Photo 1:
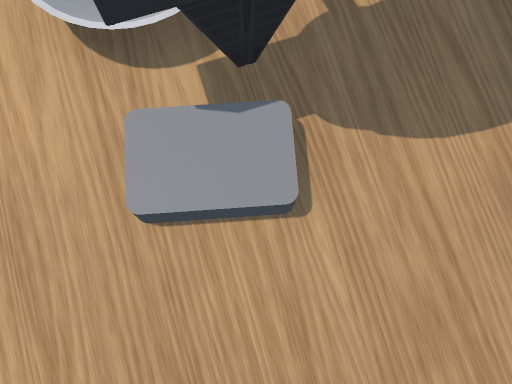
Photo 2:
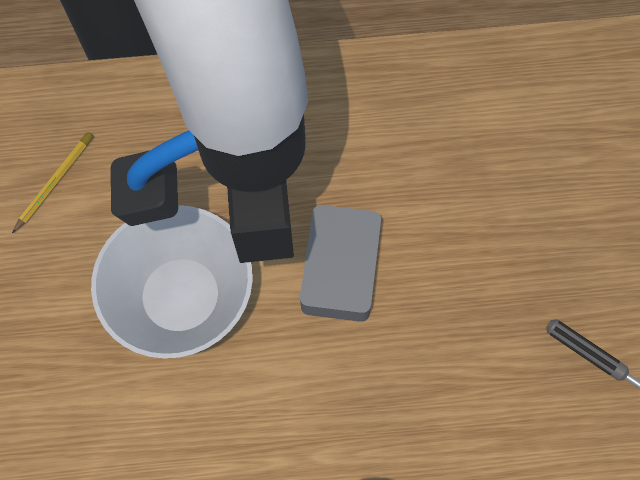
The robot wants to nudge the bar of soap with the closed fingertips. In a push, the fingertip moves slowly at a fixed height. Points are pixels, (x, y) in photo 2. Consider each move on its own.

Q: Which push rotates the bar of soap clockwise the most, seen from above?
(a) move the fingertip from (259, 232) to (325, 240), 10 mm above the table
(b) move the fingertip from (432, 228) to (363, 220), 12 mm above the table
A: (a)

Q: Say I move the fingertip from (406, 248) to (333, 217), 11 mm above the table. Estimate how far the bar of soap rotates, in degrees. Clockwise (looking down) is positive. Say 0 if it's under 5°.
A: -42

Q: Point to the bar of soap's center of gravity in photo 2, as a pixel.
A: (341, 262)

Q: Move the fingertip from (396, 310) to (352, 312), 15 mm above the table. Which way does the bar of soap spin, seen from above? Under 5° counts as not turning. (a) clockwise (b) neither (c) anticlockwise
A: a

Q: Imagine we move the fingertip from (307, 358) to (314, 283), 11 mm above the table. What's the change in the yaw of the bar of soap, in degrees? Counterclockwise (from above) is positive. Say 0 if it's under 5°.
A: -16

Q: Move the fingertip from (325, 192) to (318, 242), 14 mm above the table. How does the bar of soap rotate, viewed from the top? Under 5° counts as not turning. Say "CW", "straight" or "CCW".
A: CCW

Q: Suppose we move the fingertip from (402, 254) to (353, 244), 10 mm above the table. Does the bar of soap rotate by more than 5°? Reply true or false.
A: true

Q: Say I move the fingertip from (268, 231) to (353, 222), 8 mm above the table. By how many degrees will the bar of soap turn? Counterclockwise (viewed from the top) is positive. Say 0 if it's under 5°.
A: -39

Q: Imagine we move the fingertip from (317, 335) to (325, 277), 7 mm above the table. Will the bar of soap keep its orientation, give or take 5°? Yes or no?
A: No

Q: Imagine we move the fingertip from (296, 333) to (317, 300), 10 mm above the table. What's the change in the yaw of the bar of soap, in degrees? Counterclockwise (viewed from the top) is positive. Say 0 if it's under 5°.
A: 0

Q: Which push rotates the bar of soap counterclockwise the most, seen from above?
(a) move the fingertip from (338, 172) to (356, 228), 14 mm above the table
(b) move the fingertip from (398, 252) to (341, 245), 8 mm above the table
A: (b)
